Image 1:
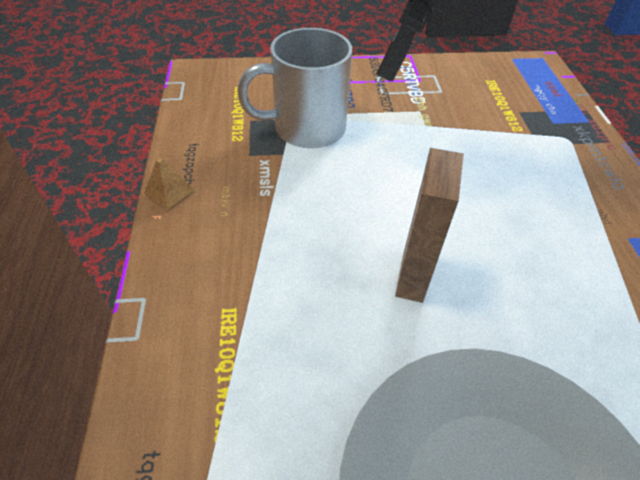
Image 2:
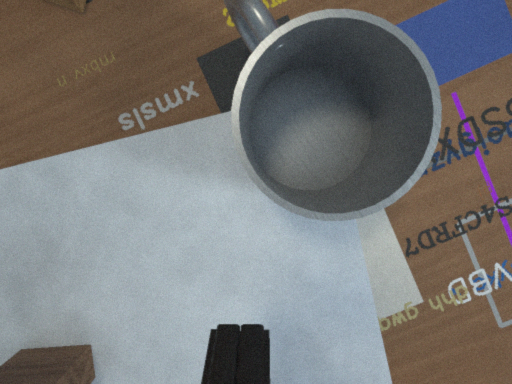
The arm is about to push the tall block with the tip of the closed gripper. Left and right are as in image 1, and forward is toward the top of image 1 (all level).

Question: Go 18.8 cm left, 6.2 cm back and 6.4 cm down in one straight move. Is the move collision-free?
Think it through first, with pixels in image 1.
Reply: Path of the gripper's tip: (386, 73) to (171, 173)
Height above the table: 10.2 cm to 3.8 cm
Nothing is in the way.
Answer: Yes
